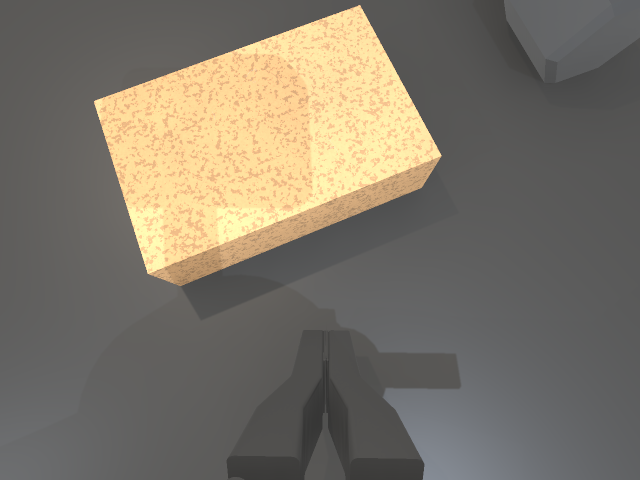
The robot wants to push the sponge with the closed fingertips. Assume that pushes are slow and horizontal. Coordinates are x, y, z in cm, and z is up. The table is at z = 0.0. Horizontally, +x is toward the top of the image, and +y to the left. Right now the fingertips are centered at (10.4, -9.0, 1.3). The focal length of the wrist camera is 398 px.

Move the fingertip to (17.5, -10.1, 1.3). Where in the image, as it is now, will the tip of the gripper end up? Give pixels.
(352, 159)

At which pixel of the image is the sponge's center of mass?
(269, 147)

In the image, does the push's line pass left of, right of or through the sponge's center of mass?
Right of it

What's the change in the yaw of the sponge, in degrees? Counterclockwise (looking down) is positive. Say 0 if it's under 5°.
24
